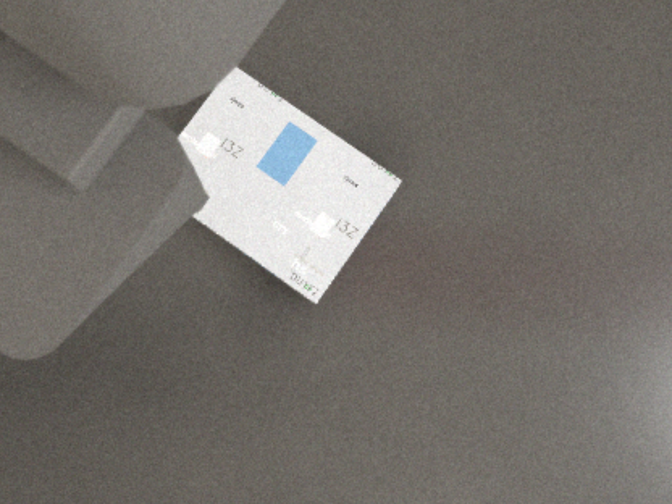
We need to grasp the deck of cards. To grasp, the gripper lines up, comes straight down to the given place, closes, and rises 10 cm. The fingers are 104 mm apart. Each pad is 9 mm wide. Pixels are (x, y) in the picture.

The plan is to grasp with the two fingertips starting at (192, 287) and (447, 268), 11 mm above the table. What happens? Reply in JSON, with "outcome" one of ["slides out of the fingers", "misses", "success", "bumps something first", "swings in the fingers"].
{"outcome": "slides out of the fingers"}
